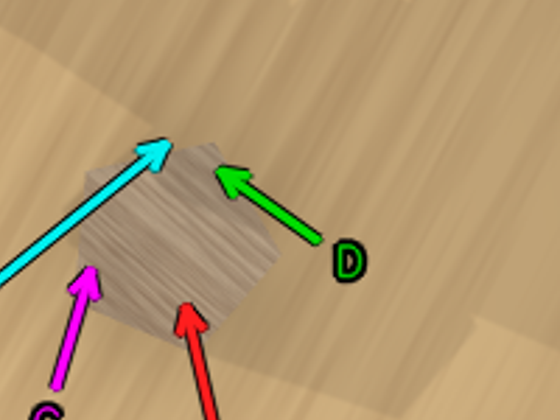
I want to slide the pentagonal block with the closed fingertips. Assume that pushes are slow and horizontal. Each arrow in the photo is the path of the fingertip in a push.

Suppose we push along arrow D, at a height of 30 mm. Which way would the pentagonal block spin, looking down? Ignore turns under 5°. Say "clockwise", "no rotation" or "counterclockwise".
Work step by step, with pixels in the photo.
The push goes from [316, 239] to [221, 171].
In the photo, it goes mostly left.
The center of mass is at [168, 249].
The push's line passes above the center of mass.
Pushing left, above the center of mass, turns it counterclockwise.
Answer: counterclockwise
